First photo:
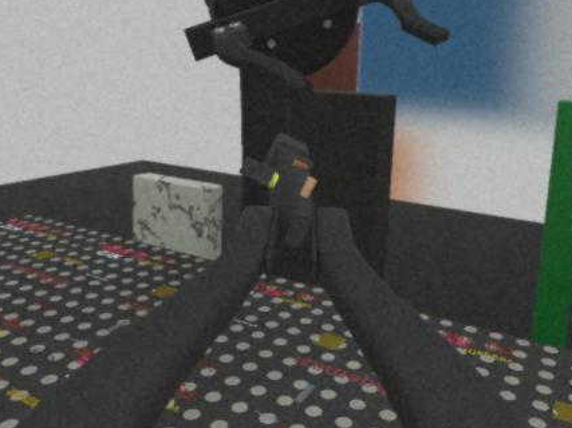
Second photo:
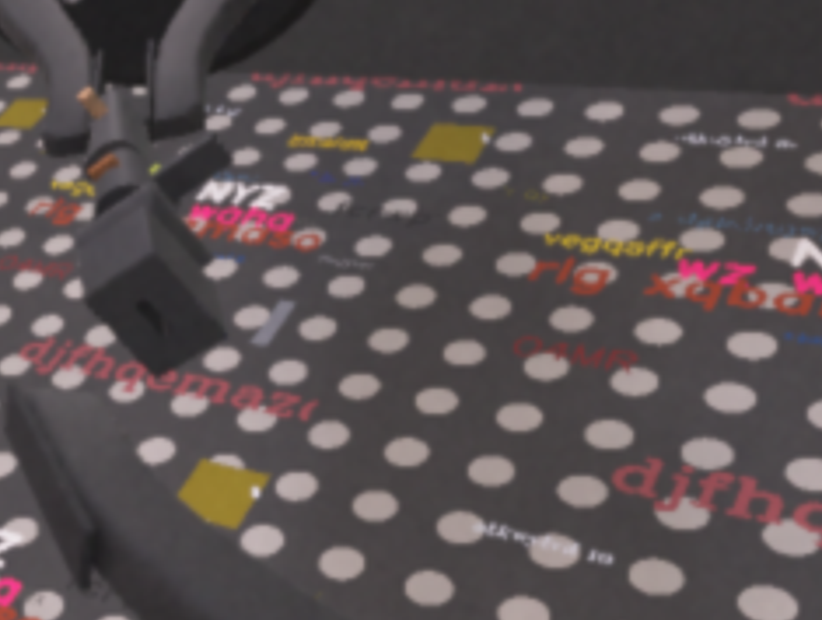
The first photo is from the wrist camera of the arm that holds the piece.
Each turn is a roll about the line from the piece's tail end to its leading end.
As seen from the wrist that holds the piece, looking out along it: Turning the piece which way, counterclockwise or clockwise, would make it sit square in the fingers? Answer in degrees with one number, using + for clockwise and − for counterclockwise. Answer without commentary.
-25.5
